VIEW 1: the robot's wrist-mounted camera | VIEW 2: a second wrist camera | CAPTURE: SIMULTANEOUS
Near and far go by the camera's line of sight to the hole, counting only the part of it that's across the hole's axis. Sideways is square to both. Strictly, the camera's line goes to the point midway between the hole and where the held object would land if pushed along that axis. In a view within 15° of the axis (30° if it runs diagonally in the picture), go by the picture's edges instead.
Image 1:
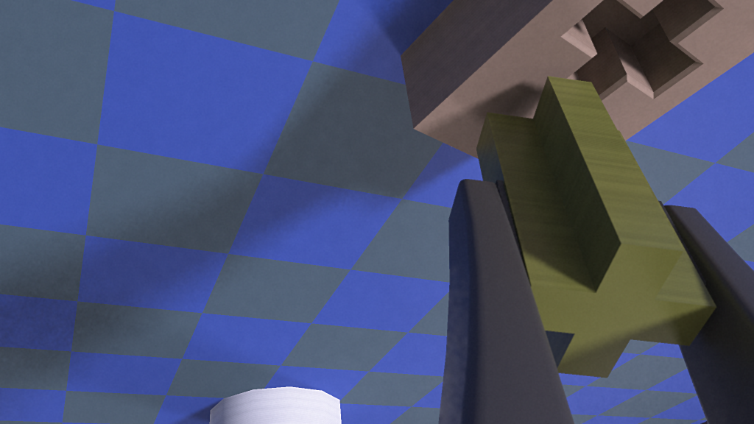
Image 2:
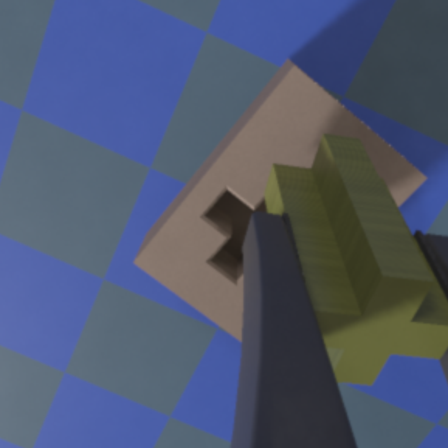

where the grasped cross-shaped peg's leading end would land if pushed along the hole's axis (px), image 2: [319, 178]
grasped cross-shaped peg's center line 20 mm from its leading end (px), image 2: [343, 244]

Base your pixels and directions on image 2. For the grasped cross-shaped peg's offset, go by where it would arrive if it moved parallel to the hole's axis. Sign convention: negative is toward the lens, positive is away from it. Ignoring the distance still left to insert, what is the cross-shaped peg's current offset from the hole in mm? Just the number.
-10
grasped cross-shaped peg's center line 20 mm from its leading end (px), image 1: [573, 208]
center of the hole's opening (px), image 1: [634, 50]

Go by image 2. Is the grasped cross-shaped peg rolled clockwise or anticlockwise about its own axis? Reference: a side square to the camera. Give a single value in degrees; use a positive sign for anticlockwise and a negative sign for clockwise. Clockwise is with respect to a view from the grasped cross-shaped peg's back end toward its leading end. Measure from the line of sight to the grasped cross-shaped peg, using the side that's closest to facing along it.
-34
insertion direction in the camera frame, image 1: [-0.10, -0.81, 0.58]
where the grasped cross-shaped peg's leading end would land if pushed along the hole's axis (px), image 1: [539, 116]
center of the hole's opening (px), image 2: [256, 235]
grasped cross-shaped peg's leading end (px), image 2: [322, 185]
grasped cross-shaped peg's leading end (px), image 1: [547, 139]

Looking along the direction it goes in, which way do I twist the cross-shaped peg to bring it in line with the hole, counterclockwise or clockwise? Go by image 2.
Twist it 28° clockwise.

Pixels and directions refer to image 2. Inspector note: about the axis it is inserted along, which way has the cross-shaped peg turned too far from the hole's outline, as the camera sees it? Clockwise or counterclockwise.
counterclockwise

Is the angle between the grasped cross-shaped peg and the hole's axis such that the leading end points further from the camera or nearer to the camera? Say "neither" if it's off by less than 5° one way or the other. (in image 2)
nearer

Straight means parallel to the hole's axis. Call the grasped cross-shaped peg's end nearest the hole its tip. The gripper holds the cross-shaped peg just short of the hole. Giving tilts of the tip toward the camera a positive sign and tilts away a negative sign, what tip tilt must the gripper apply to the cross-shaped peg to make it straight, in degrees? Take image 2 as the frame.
-17°

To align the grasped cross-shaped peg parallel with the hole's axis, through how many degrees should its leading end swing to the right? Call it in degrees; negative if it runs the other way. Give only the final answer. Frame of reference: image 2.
1

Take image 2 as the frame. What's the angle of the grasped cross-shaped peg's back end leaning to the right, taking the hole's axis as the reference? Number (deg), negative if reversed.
1
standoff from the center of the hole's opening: 6 mm
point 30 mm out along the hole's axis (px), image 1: [704, 192]
